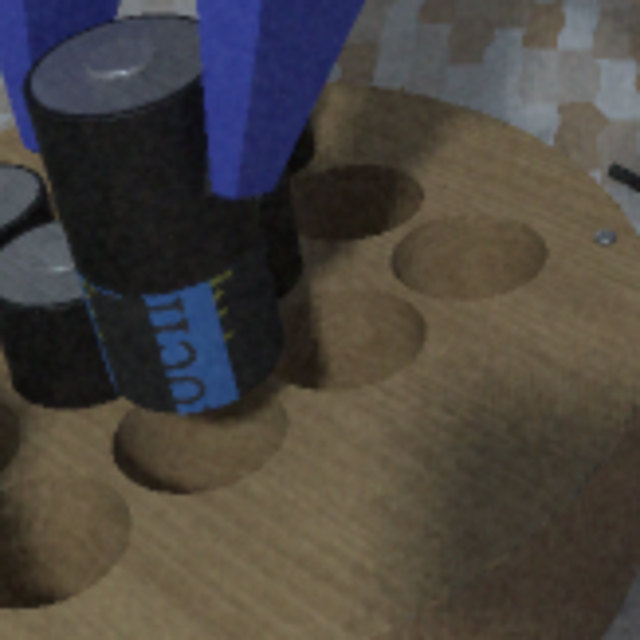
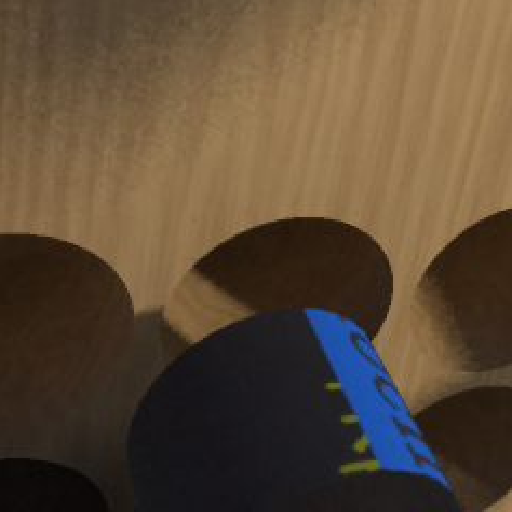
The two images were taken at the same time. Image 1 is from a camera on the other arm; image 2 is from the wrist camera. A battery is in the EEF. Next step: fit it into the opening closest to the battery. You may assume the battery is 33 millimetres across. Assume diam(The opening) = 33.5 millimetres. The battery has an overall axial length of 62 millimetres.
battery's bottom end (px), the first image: (196, 352)
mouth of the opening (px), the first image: (199, 432)
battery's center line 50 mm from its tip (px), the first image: (136, 120)
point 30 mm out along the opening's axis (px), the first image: (168, 300)
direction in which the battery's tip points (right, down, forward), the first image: [0.06, 0.74, 0.67]
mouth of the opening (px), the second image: (282, 313)
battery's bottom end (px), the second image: (259, 411)
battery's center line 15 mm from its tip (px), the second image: (294, 504)
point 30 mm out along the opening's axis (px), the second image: (338, 488)
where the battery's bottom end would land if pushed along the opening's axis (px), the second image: (240, 337)
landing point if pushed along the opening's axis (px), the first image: (209, 409)
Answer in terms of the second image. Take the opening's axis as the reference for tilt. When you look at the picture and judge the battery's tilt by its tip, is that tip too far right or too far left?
The tip is too far left.
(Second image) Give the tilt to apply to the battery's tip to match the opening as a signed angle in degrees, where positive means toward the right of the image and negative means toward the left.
+4°
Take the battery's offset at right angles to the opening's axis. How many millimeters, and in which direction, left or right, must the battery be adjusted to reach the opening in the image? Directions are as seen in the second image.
6.4 mm, right
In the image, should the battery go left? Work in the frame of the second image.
No
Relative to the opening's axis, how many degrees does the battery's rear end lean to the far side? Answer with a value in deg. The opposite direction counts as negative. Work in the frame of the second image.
-1
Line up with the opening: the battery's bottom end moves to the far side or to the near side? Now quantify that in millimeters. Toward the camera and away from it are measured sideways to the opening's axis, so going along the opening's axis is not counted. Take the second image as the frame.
near side, 1.5 mm
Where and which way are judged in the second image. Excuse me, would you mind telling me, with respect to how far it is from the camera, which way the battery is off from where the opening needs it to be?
Too far from the camera
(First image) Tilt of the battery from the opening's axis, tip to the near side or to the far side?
far side
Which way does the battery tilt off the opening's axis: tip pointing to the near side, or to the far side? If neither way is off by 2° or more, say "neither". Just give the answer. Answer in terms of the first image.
far side
